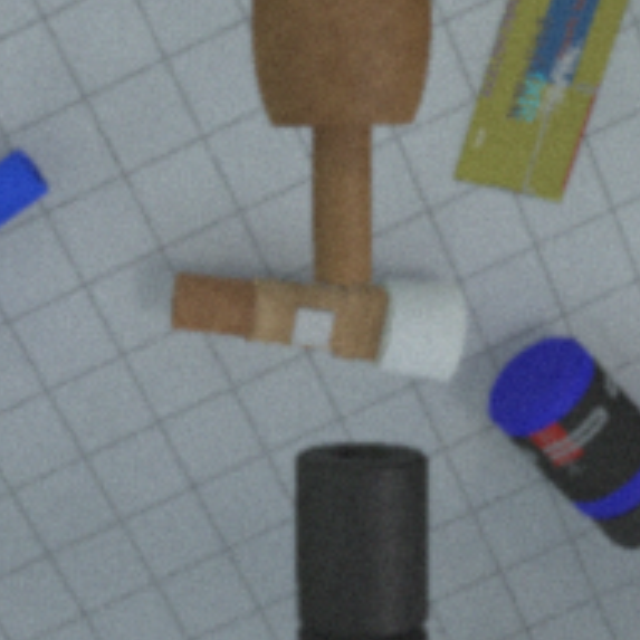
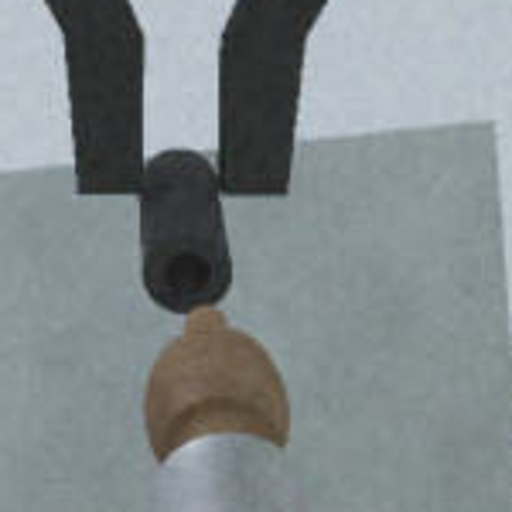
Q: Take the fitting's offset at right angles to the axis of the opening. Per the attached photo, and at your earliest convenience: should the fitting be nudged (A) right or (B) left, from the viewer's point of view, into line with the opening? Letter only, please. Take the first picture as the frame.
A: A
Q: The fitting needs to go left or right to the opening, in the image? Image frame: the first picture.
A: Right
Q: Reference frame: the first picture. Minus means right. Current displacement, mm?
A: 1.5 mm
